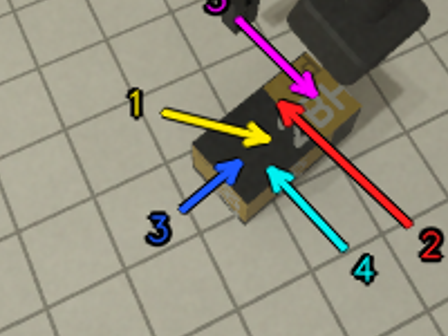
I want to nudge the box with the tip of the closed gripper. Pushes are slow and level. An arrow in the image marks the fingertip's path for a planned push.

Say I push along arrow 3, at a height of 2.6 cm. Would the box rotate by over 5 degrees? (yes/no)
no
